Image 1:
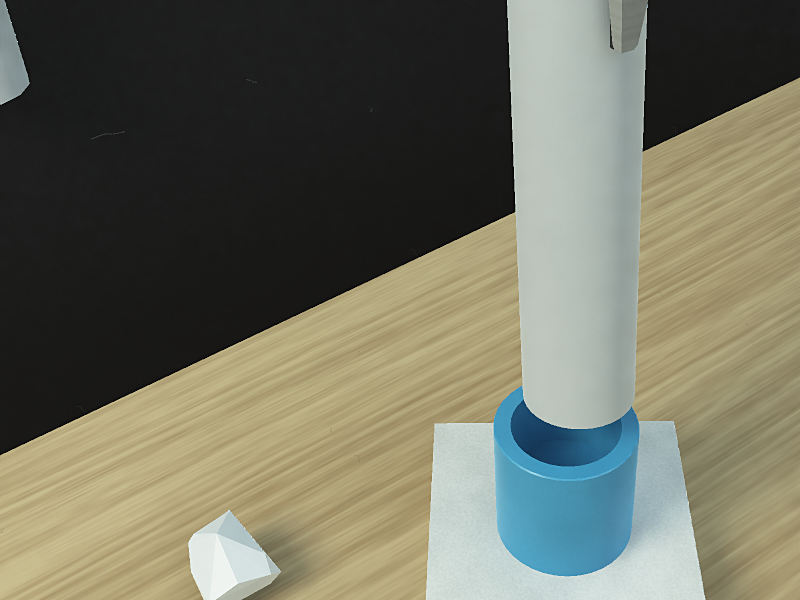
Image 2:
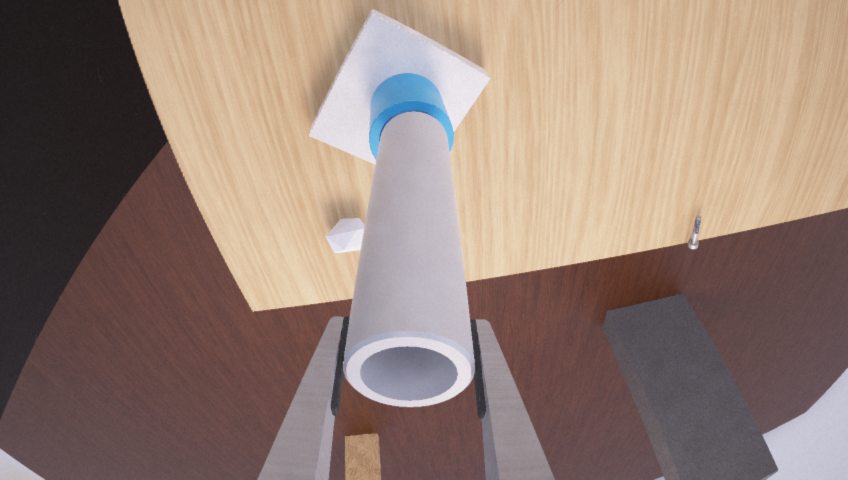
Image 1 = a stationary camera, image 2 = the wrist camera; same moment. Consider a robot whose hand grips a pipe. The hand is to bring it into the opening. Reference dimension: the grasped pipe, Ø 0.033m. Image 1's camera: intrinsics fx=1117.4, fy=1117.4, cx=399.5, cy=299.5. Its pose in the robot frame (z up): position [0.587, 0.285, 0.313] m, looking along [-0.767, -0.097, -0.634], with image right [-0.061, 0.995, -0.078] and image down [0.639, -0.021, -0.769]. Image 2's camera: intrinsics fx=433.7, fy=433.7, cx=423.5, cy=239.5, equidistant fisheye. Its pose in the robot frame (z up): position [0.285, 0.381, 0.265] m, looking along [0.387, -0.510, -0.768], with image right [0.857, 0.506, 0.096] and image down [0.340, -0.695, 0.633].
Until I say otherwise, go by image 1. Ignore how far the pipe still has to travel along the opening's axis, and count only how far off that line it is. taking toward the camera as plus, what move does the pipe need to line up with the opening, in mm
+2.2 mm
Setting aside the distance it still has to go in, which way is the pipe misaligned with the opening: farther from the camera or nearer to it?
Farther
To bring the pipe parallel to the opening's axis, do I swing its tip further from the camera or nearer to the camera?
further
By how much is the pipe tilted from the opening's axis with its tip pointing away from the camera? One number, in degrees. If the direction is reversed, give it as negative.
-5
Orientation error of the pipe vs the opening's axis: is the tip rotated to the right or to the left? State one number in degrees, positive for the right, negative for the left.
2
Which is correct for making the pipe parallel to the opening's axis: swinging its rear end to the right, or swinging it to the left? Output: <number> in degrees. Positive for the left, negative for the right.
-2
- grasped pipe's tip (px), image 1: [578, 392]
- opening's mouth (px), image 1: [565, 425]
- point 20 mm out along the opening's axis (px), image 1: [566, 377]
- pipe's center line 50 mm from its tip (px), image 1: [577, 250]
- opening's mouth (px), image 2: [411, 139]
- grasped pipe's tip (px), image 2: [413, 143]
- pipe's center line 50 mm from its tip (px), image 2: [412, 197]
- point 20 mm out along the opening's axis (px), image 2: [414, 158]
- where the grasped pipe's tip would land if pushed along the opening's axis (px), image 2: [412, 132]
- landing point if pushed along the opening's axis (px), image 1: [577, 420]
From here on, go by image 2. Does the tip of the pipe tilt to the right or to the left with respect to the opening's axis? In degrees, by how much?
right, 5°
